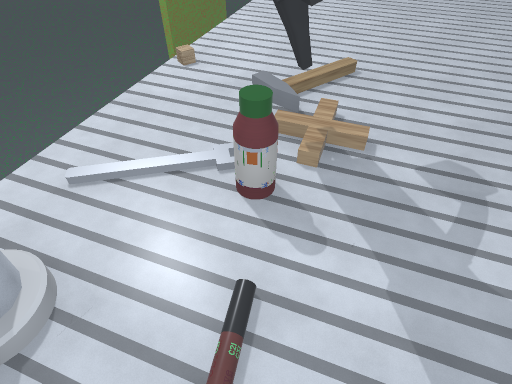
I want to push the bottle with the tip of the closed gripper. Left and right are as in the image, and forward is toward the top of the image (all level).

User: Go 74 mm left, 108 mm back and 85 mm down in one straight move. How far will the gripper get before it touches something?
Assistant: About 96 mm
